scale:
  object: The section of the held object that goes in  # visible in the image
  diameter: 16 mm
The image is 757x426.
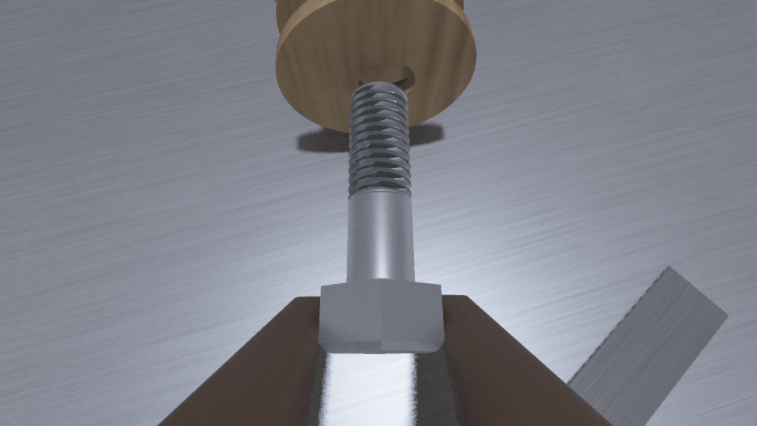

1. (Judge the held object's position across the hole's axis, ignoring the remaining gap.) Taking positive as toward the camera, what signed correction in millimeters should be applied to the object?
-2 mm

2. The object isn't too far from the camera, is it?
No, it isn't.

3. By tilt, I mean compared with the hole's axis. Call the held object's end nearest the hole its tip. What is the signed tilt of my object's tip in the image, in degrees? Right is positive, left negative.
5°

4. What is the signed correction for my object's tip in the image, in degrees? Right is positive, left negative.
-5°

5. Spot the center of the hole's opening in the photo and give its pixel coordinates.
[387, 83]

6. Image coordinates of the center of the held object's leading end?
[378, 99]

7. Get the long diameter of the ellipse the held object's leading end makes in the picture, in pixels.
53 px

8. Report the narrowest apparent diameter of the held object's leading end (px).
33 px

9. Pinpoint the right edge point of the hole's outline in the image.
[415, 79]

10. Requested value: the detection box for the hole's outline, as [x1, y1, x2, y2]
[358, 62, 415, 101]

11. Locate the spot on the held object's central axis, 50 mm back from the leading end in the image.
[380, 281]

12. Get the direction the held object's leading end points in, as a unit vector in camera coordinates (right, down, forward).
[-0.01, -0.93, 0.36]

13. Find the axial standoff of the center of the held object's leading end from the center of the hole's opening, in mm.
7 mm

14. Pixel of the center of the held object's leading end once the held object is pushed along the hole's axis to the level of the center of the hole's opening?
[376, 80]

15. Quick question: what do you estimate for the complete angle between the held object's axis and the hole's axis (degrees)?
5°
